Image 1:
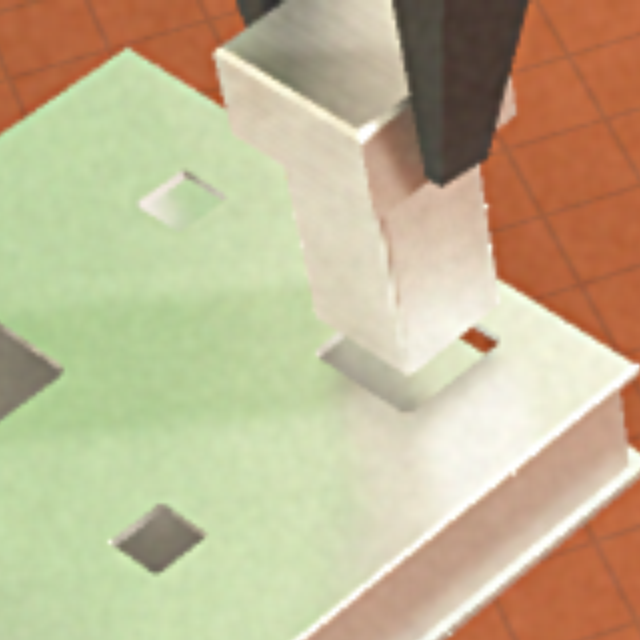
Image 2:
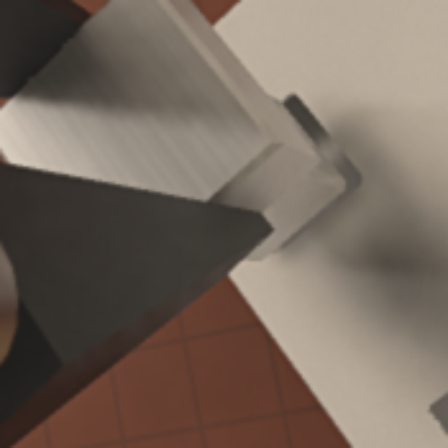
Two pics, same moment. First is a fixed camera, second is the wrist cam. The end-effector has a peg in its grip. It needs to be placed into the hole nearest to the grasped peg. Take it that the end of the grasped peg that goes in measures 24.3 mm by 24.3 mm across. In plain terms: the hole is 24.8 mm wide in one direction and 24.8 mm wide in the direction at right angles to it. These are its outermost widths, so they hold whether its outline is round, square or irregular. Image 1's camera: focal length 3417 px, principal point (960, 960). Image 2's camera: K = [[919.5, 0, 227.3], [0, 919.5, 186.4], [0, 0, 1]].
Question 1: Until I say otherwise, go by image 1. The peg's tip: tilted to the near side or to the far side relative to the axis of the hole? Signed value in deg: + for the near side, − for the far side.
-1
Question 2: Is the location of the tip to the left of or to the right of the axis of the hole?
Right
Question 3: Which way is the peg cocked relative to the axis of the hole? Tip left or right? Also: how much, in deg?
Left, 1°
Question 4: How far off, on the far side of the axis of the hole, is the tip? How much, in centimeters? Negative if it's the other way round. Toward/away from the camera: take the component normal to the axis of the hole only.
0.20
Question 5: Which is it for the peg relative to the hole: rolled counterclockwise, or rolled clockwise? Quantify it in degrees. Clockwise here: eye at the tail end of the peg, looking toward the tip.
Counterclockwise, 1°
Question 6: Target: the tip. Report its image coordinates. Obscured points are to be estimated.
(408, 312)
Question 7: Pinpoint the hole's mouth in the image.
(408, 346)
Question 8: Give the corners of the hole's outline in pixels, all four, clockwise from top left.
(311, 353), (408, 278), (504, 339), (407, 416)
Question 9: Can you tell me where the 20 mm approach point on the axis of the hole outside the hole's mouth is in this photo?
(391, 264)
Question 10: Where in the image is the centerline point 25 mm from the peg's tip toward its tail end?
(389, 208)
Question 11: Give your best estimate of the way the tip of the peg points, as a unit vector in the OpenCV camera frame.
[0.00, 0.57, 0.82]
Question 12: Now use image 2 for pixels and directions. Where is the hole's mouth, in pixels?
(283, 172)
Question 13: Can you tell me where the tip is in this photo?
(268, 180)
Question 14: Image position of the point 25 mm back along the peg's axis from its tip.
(221, 165)
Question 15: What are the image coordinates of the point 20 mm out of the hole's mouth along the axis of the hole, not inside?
(251, 162)
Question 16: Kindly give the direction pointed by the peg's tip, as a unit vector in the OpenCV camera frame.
[0.37, 0.10, 0.92]
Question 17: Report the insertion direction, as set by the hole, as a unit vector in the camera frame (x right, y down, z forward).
[0.36, 0.08, 0.93]
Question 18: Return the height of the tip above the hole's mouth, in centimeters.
0.63 cm
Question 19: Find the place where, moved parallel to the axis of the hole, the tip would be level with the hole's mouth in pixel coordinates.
(277, 182)
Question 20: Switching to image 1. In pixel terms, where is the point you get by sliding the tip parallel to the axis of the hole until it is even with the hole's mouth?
(413, 337)
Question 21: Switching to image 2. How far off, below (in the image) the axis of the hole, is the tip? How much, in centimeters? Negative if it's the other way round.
0.23
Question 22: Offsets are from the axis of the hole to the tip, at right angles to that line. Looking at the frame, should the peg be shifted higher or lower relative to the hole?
Higher
